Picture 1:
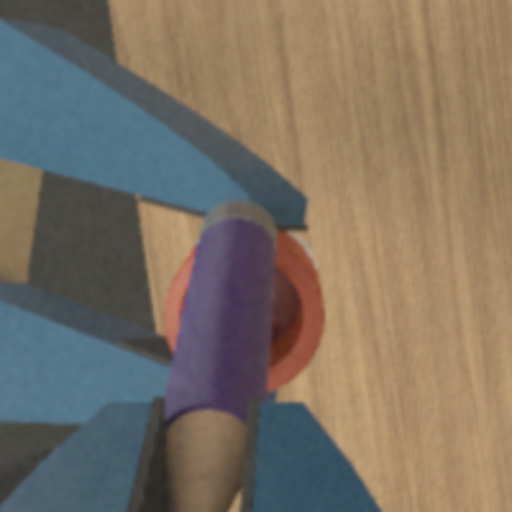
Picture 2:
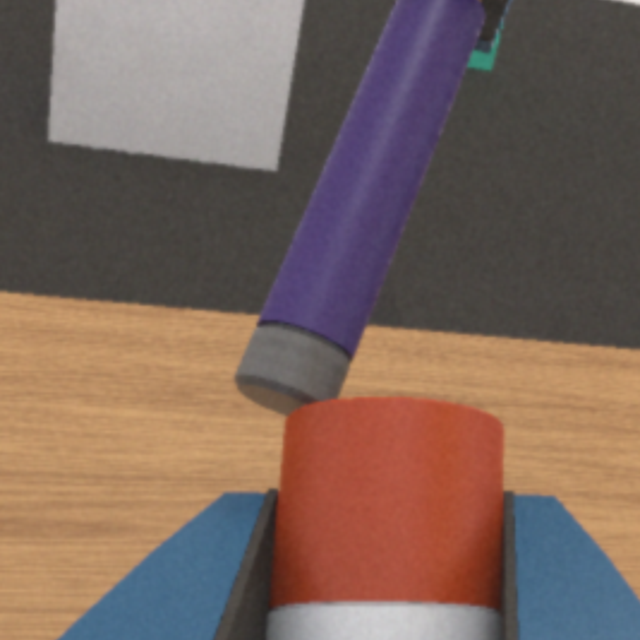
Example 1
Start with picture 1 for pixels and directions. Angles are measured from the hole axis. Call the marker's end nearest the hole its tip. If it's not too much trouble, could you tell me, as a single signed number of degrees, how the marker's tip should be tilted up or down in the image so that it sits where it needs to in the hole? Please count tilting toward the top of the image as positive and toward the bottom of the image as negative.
-16.9°
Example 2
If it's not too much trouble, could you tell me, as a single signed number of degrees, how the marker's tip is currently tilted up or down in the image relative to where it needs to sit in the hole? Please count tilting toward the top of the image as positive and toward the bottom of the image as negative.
+16.9°
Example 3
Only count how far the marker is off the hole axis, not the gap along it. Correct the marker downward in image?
Yes
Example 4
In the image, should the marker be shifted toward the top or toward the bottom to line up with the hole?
Toward the bottom
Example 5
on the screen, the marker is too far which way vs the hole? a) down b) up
b
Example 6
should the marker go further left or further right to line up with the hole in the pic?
further right
